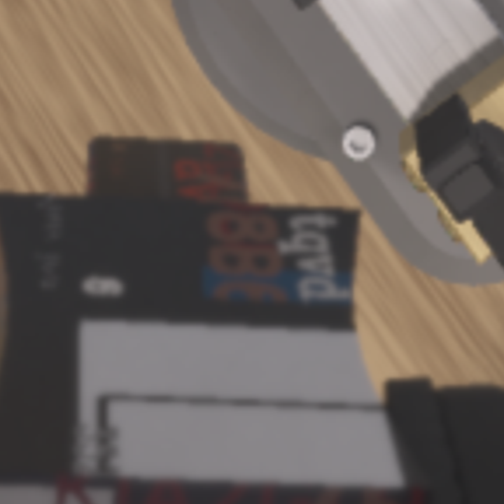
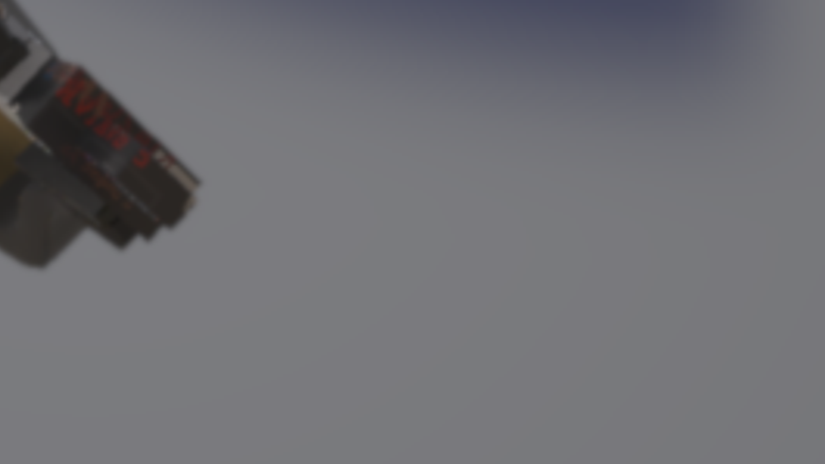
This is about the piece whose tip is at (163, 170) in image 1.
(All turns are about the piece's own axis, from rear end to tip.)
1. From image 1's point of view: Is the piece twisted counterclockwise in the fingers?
No
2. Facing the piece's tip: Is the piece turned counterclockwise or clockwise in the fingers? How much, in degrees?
7° counterclockwise
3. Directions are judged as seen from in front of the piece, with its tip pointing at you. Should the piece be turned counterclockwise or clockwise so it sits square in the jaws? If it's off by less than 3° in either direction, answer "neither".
Clockwise
